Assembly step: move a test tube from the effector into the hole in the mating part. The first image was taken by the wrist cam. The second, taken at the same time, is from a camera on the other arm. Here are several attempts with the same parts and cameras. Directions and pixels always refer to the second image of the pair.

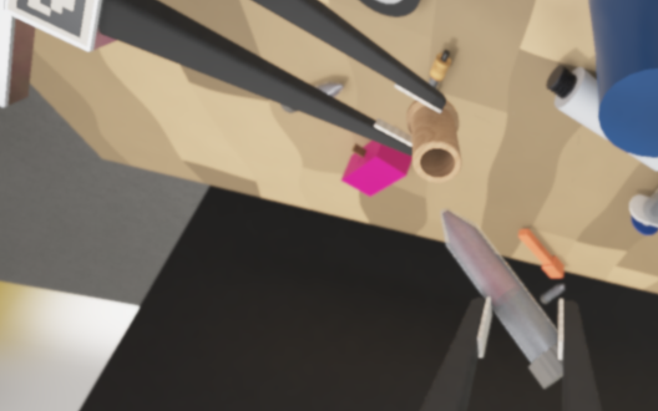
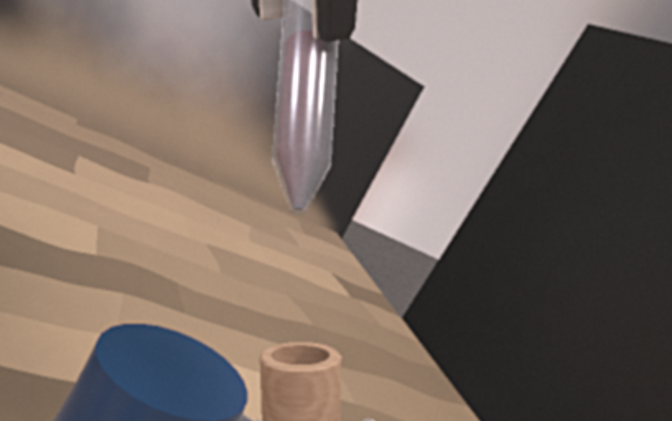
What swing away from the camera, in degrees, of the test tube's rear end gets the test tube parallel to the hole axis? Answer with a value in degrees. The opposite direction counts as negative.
-33
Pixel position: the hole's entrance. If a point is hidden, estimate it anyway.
(300, 354)

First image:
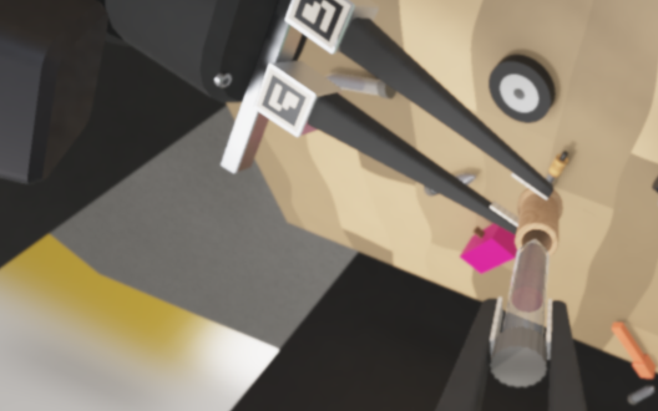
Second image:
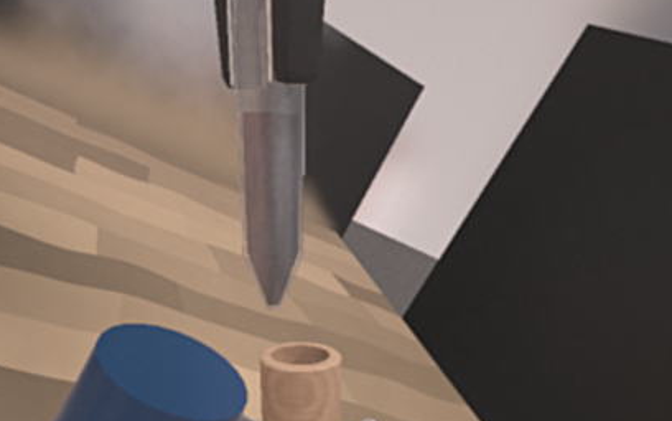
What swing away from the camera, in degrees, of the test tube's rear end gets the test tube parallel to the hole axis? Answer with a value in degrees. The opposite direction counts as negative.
+1
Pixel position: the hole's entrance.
(300, 354)

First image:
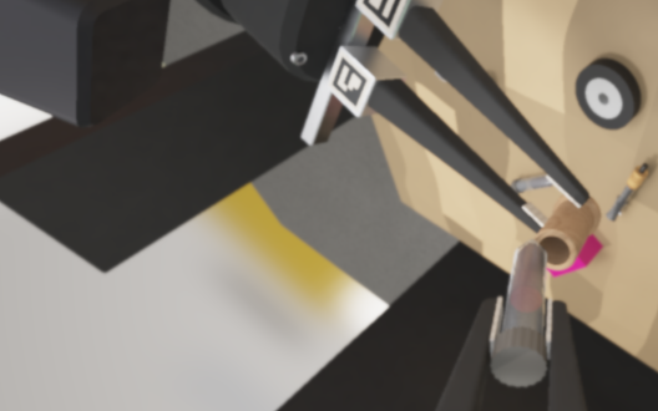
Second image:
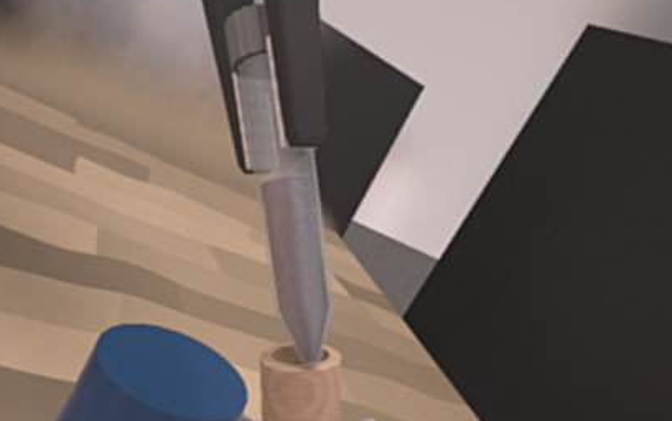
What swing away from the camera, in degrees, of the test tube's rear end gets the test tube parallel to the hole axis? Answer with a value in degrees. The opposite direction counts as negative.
-15
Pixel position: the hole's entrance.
(300, 354)

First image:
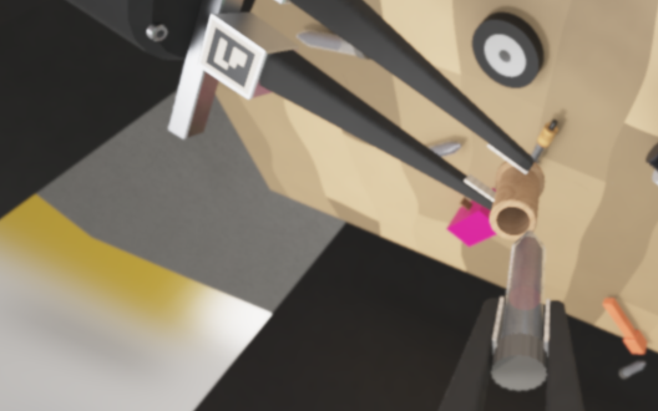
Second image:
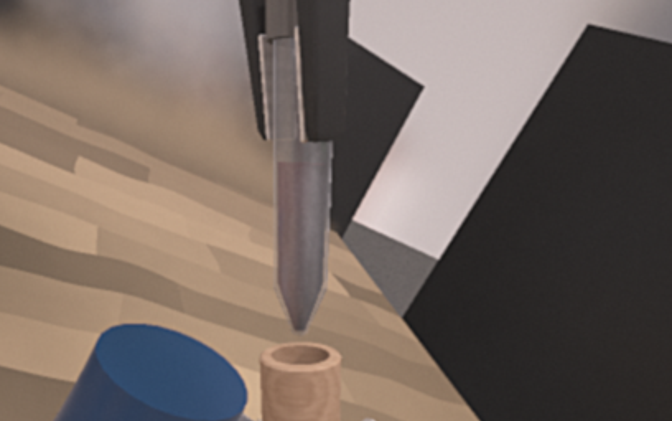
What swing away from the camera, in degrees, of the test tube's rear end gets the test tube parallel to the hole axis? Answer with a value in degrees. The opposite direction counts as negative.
-2
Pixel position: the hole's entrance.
(300, 354)

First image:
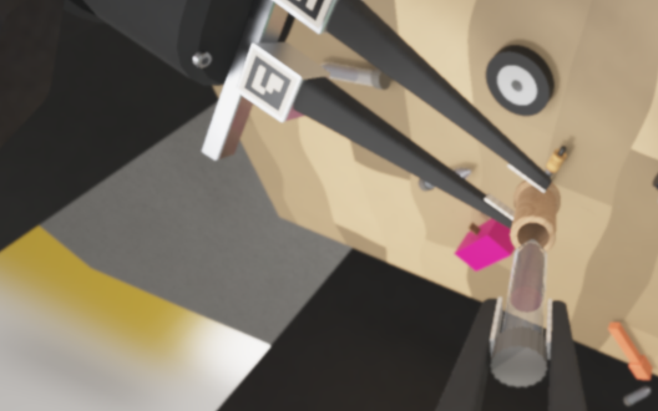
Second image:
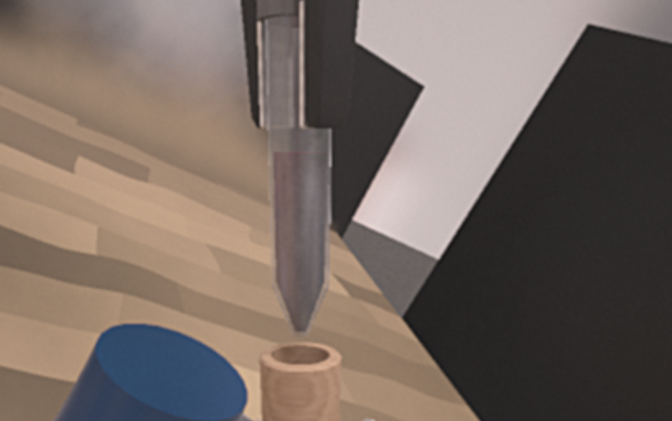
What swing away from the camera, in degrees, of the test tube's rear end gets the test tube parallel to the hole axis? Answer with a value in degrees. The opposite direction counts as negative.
0
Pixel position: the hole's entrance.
(300, 354)
